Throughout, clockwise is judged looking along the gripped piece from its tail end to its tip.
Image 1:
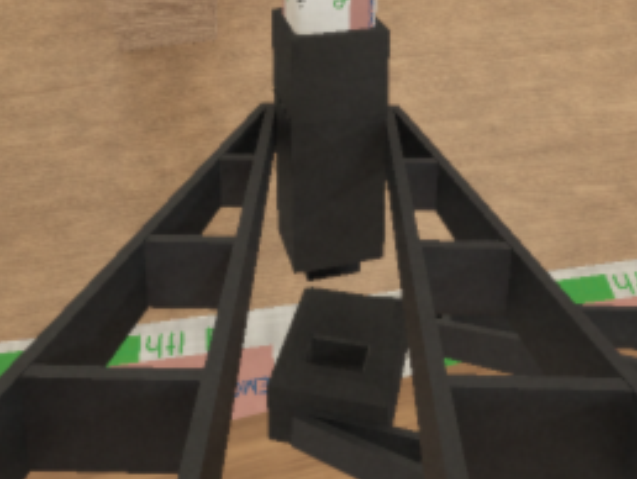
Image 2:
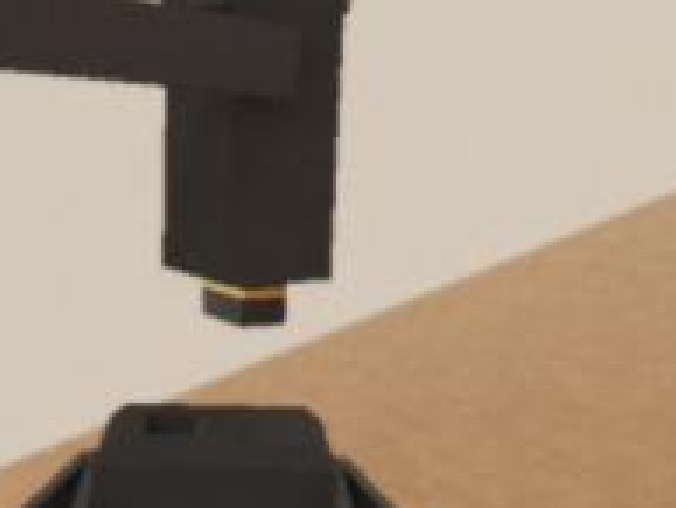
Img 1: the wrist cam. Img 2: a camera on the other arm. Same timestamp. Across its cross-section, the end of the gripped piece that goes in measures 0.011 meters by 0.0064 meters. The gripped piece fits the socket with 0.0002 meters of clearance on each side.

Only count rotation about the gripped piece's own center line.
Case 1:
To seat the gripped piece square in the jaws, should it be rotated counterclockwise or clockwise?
clockwise
